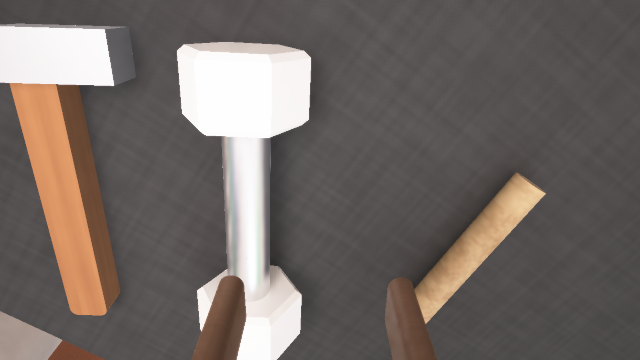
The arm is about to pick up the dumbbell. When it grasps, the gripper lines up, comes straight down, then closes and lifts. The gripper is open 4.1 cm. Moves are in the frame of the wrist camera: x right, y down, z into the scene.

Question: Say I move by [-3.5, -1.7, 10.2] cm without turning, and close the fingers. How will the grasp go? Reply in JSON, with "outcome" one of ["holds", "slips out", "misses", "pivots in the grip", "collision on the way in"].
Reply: {"outcome": "holds"}

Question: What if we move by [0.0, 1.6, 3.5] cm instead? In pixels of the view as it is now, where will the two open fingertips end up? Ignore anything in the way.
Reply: [262, 314] and [370, 315]

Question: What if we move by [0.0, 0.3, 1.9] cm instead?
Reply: [256, 291] and [376, 292]

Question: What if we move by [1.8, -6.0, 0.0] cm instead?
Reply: [305, 93] and [444, 95]

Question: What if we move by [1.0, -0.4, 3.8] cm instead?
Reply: [289, 260] and [394, 261]

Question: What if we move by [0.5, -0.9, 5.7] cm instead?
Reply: [282, 239] and [376, 240]

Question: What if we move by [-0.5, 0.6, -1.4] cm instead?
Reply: [219, 337] and [376, 339]

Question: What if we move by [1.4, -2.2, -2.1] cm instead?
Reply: [287, 233] and [455, 235]

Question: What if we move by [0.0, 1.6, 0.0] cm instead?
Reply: [246, 350] and [385, 352]
